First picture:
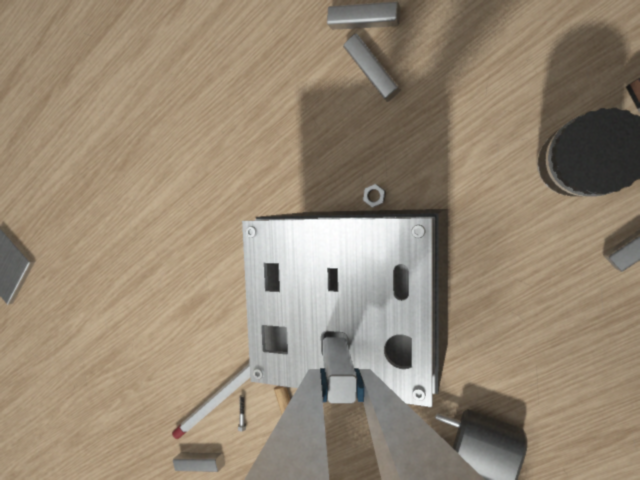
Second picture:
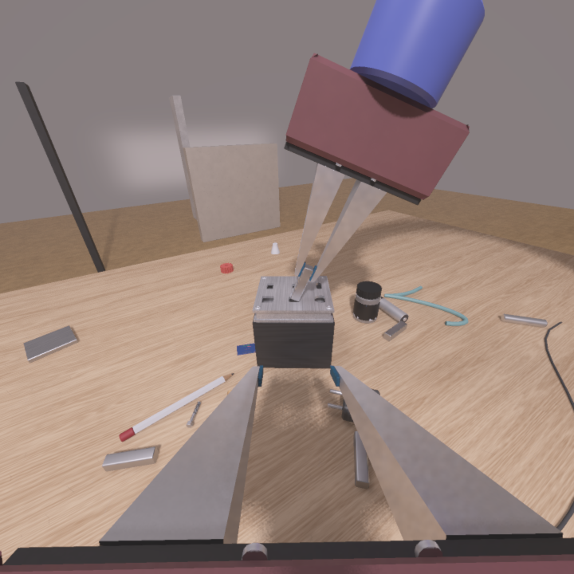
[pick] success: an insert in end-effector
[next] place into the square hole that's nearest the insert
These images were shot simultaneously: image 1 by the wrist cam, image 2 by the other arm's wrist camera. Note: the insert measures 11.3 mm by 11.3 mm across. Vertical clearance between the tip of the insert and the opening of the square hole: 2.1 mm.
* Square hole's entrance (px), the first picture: (334, 345)
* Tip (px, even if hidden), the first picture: (334, 348)
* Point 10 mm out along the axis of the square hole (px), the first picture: (327, 352)
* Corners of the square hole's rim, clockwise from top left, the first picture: (321, 331), (347, 333), (347, 359), (322, 357)
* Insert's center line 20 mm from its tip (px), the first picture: (337, 364)
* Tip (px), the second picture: (294, 297)
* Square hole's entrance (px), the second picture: (294, 299)
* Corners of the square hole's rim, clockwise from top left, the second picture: (289, 296), (299, 296), (299, 301), (288, 302)
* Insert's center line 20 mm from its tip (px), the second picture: (301, 284)
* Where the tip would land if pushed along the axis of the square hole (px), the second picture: (294, 299)
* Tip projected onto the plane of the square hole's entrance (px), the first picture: (336, 347)
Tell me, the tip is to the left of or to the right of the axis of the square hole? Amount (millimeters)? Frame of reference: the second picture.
0.7 mm right
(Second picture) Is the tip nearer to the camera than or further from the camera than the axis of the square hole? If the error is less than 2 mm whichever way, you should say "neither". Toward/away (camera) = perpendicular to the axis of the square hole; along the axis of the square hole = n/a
neither
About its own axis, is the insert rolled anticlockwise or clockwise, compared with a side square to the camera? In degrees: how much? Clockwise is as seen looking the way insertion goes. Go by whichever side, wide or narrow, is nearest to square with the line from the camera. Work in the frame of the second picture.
Hard to tell from this view: somewhere between 5.0 deg anticlockwise and 52.0 deg anticlockwise. I'd look again from closer, or from another side.
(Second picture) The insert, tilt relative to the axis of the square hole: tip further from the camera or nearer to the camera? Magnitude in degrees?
0.2 deg further
